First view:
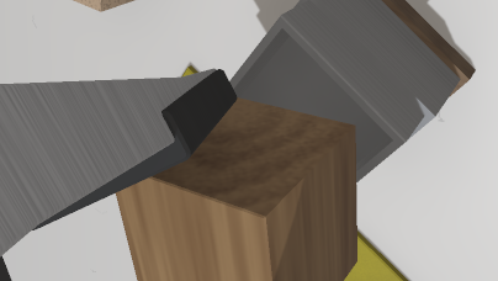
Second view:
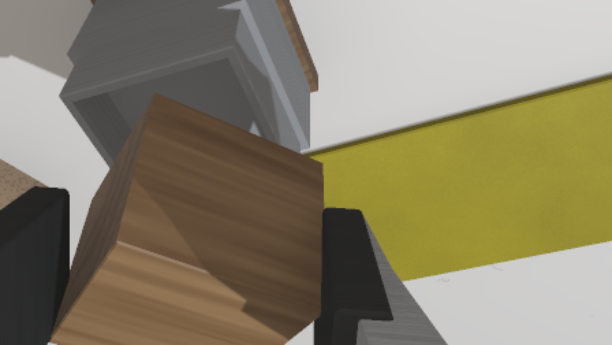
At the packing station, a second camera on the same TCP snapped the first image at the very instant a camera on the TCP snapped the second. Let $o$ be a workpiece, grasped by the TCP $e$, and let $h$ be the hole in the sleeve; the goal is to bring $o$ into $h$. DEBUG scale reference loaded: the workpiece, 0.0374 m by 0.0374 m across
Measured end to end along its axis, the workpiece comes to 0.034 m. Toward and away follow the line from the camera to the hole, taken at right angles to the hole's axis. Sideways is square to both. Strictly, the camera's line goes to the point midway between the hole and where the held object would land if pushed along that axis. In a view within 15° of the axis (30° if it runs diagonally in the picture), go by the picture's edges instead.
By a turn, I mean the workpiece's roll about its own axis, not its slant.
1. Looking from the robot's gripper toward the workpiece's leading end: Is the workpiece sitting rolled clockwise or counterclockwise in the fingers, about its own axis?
clockwise
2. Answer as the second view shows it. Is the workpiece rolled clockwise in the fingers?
yes
